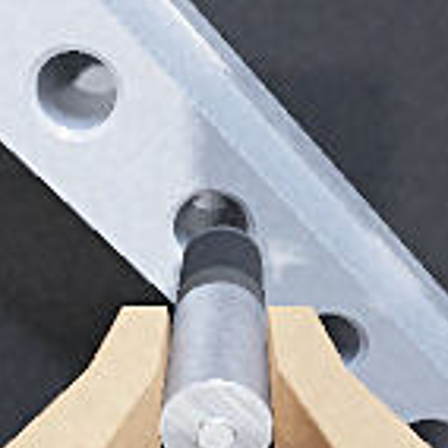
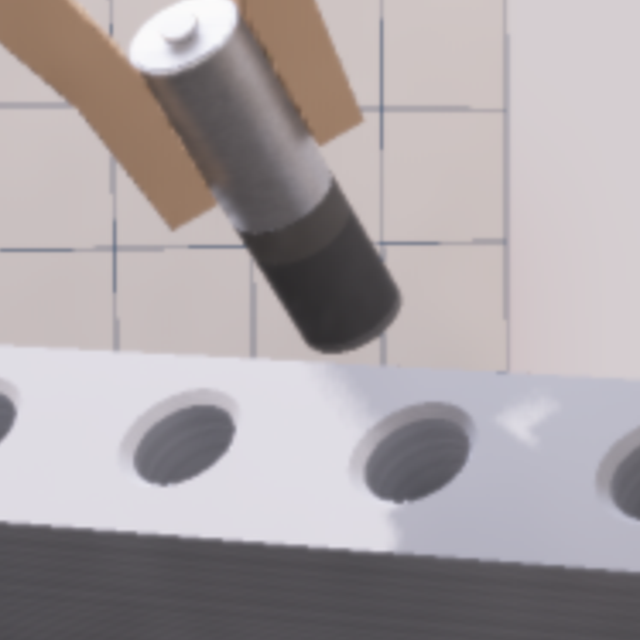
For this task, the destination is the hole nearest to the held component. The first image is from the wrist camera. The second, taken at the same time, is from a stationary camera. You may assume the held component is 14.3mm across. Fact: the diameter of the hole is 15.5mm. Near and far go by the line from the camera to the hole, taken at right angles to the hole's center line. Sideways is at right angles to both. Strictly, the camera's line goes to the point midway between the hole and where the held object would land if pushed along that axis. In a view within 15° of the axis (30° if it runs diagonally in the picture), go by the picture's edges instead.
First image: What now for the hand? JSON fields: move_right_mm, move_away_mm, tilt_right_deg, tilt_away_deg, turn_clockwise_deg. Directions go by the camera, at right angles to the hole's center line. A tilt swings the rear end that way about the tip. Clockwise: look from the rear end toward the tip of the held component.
{"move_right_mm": -2.3, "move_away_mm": 4.1, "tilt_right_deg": 1, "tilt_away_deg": 2, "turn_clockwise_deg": 0}
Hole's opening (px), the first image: [210, 231]
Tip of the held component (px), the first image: [222, 262]
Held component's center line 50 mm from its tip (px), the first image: [215, 431]
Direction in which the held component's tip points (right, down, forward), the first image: [0.02, -0.43, 0.90]
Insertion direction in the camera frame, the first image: [0.00, -0.46, 0.89]
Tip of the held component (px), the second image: [353, 317]
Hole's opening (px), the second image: [412, 452]
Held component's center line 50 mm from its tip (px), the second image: [182, 33]
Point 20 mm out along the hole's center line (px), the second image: [357, 354]
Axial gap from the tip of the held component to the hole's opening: 23 mm
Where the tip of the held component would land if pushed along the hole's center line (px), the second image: [415, 427]
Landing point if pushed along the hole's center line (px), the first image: [221, 212]
